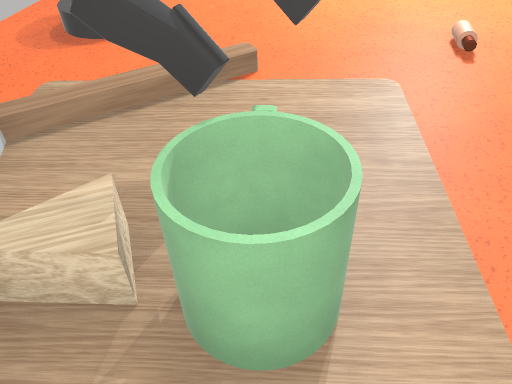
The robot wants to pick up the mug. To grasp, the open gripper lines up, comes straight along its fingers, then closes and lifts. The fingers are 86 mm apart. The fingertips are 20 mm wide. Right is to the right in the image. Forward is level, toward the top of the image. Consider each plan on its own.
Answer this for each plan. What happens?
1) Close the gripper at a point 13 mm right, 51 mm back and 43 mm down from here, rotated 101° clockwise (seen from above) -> It's held firmly, and lifts cleanly.
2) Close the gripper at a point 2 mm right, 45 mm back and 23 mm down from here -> A finger hits the mug on the way in.
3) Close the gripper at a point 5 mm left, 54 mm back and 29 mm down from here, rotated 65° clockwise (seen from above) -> It's held firmly, and lifts cleanly.
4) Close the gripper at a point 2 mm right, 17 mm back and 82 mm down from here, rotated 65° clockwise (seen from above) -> A finger hits the table on the way in.
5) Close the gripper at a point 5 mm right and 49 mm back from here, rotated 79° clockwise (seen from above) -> The fingers miss it, and close on air.
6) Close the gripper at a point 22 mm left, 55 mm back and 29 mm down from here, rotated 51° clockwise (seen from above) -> It's held firmly, and lifts cleanly.
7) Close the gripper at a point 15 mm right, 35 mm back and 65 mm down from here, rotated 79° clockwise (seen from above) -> It's held firmly, and lifts cleanly.
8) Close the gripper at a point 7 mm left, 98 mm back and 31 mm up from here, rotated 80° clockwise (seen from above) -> The fingers miss it, and close on air.
